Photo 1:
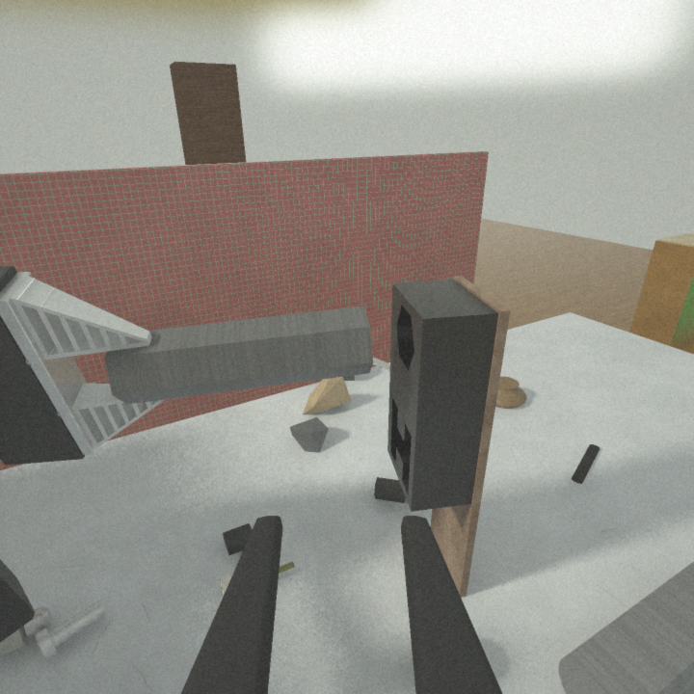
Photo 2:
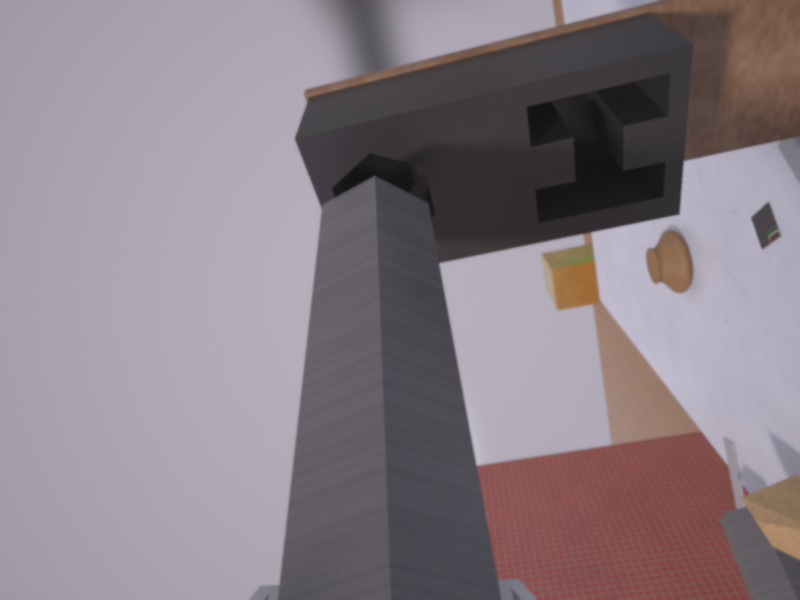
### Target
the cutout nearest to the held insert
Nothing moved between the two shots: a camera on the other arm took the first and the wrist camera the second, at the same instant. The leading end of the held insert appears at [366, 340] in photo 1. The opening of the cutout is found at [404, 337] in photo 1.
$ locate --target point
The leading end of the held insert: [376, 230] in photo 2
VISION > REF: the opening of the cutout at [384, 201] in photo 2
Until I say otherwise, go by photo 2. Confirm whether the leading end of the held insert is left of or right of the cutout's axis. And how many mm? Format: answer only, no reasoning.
Left, 2.3 mm

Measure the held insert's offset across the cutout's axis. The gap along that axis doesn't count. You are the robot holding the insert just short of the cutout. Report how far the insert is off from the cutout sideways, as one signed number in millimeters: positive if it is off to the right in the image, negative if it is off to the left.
-2.3 mm

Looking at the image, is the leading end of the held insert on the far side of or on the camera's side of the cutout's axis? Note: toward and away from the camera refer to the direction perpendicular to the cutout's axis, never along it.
Camera's side

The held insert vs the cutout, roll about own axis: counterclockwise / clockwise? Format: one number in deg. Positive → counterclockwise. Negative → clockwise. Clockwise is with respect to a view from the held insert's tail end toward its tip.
-14

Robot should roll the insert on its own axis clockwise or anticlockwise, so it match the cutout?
anticlockwise

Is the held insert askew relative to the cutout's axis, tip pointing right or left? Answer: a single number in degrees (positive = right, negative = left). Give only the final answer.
-3

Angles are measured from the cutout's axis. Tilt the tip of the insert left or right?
Right

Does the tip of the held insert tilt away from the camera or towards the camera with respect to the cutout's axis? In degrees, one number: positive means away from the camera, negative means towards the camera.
1
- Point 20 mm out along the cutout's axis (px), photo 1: [368, 340]
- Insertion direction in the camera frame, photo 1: [0.99, -0.08, 0.12]
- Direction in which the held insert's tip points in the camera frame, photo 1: [0.99, -0.12, 0.10]
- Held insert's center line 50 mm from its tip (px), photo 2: [380, 345]
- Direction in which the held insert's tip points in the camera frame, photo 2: [-0.07, -0.62, 0.78]
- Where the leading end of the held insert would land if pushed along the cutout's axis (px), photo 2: [377, 195]
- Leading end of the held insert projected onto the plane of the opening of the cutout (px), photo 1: [406, 337]

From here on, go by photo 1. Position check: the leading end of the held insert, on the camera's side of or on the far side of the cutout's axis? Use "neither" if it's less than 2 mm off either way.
Camera's side

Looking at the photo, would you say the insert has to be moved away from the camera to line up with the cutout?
Yes
